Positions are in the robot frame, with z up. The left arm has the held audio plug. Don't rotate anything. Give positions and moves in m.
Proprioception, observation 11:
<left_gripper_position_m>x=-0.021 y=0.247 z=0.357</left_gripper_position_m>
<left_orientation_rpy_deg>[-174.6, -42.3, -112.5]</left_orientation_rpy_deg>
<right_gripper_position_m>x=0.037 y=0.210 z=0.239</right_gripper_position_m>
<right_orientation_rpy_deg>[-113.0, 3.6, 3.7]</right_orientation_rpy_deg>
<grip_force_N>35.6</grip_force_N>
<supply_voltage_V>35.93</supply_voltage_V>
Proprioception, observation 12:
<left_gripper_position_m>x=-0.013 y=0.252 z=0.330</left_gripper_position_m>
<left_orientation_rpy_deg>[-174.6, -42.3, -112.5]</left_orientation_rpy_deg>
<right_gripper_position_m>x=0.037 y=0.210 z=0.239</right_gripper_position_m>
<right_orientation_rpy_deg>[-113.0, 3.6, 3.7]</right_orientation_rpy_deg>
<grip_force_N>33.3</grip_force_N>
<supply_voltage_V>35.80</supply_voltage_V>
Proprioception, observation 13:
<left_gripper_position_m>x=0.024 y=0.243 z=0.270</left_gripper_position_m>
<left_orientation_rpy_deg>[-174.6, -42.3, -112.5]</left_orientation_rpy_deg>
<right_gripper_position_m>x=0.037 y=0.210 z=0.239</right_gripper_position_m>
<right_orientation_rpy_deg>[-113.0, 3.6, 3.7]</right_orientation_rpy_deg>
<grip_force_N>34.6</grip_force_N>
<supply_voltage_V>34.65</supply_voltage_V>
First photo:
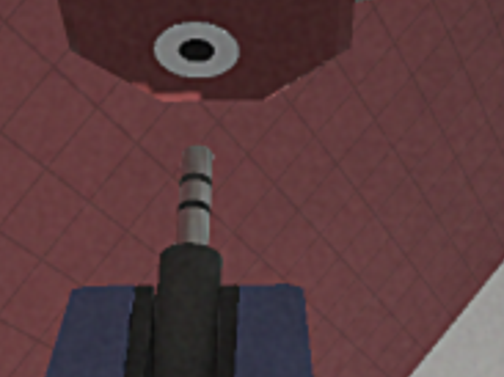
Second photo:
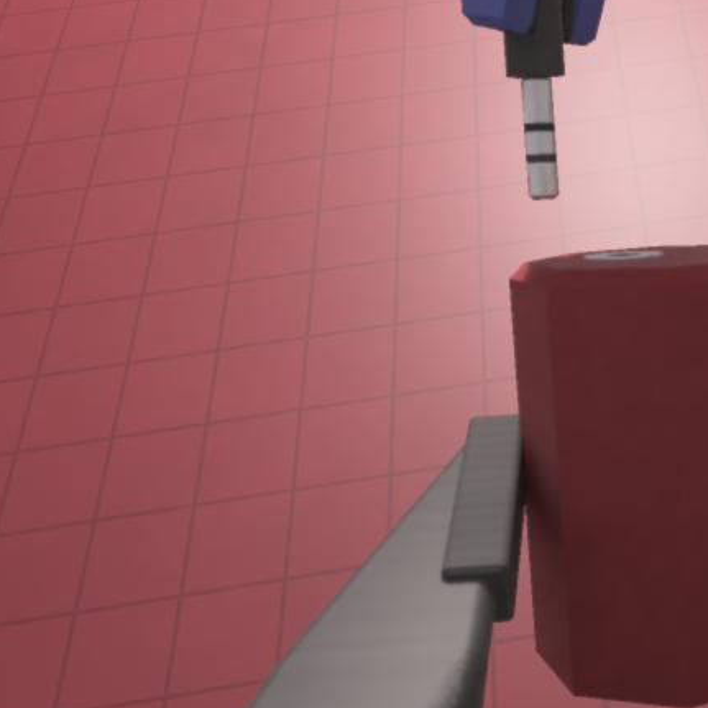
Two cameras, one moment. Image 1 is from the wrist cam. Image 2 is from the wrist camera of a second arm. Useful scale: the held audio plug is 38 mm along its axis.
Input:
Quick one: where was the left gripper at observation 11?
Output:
x=-0.021 y=0.247 z=0.357

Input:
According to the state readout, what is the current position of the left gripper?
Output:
x=0.024 y=0.243 z=0.270
